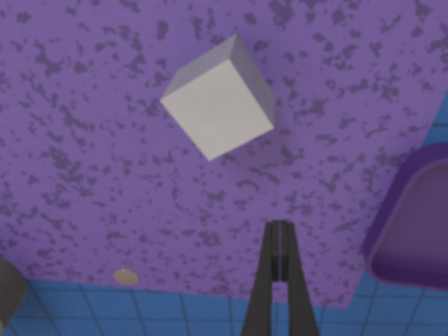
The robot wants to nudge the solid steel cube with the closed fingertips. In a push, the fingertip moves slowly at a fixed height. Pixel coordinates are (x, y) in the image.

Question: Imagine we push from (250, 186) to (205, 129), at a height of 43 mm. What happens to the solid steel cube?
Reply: It slides, and turns clockwise by about 30° (seen from above).
